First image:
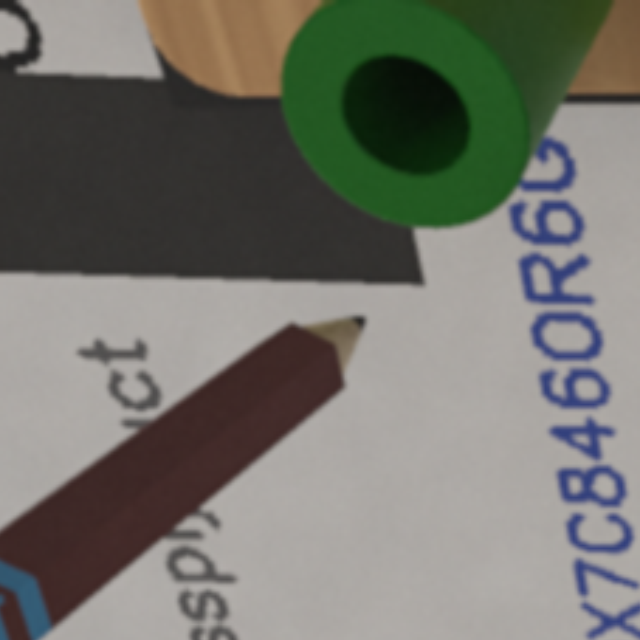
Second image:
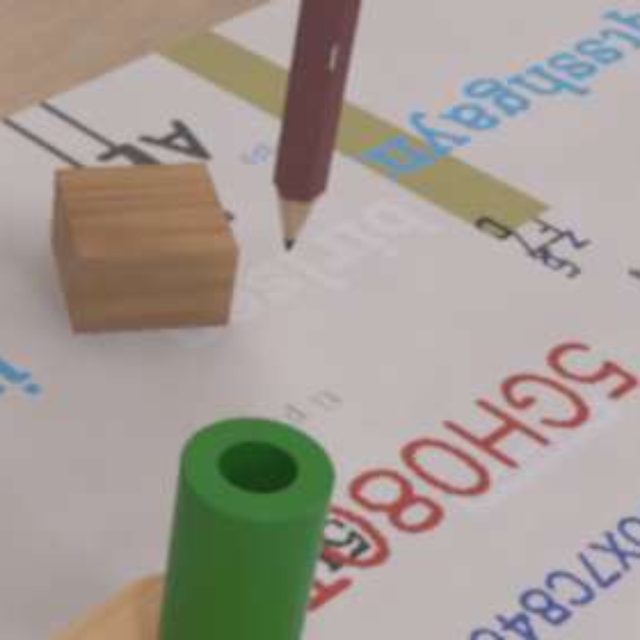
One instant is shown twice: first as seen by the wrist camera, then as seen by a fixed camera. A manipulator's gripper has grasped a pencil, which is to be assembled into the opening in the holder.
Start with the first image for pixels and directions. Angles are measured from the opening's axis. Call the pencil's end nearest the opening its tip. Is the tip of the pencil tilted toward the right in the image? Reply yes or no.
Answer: yes
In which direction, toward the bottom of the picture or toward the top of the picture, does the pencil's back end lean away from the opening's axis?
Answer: Up
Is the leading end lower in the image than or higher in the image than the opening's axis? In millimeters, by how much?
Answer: 4.7 mm lower
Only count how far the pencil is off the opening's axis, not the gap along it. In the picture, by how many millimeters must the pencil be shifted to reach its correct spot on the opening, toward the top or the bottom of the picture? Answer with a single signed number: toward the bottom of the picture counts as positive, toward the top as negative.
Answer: -4.7 mm
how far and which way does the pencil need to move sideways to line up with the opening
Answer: 4.1 mm left
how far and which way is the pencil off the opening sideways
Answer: 4.1 mm right
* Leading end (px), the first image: (362, 319)
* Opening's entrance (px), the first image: (406, 117)
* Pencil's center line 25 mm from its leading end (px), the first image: (240, 413)
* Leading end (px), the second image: (288, 249)
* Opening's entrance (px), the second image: (257, 465)
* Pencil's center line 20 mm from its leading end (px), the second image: (305, 148)
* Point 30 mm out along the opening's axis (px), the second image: (283, 317)
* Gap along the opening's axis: 38.1 mm
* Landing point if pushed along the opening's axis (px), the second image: (255, 440)
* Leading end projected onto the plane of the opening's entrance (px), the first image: (457, 159)
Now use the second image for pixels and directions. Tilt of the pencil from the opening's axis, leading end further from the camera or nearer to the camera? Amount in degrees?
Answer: 10 deg further
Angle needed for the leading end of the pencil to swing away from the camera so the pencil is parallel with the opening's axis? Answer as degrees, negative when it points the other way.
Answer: -10
